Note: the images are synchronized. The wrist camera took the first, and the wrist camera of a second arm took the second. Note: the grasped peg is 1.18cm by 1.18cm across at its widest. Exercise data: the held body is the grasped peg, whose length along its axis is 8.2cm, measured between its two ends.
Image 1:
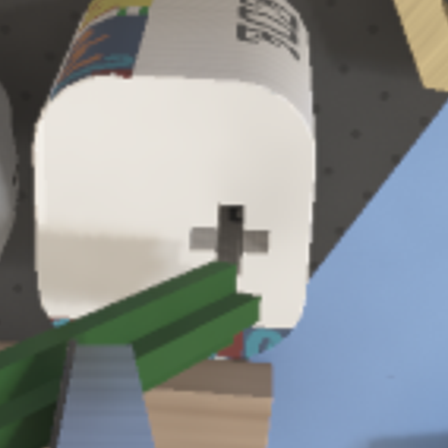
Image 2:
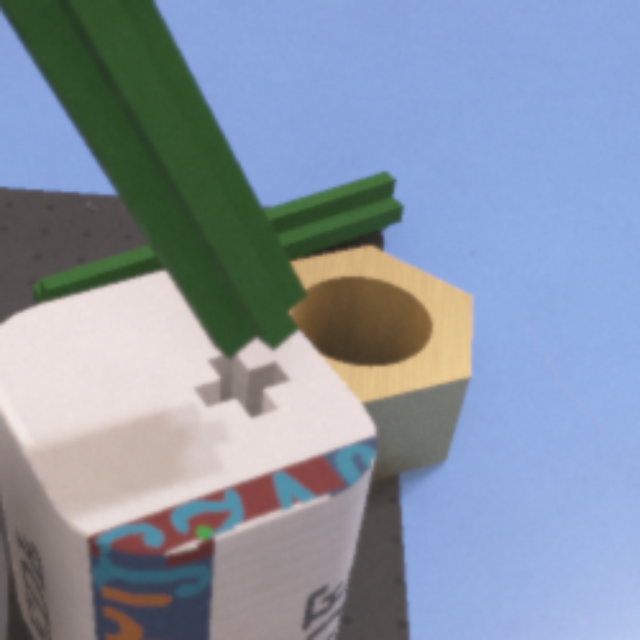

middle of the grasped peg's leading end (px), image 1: (224, 301)
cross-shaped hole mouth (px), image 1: (229, 240)
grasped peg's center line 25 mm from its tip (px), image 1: (135, 345)
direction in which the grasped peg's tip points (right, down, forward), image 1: [0.42, -0.17, 0.89]
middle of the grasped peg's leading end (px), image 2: (262, 323)
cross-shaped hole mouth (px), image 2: (242, 384)
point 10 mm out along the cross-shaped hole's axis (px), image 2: (247, 319)
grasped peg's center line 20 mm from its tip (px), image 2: (180, 182)
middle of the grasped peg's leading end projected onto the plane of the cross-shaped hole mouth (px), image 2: (254, 402)
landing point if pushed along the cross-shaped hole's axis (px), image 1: (227, 261)

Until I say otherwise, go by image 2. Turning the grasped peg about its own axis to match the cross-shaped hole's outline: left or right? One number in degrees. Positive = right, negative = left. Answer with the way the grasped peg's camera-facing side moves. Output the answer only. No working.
-3.2

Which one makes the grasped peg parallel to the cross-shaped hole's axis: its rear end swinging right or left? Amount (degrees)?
28.9° right

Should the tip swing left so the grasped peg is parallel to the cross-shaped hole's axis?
yes

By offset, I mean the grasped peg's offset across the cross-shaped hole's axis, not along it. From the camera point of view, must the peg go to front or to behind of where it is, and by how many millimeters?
To behind, 3.2 mm

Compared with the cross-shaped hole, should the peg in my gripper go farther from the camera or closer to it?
It should go farther from the camera.

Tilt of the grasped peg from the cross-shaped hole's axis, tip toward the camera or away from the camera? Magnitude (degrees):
2.3° away

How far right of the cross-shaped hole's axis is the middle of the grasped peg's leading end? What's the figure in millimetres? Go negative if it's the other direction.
+1.8
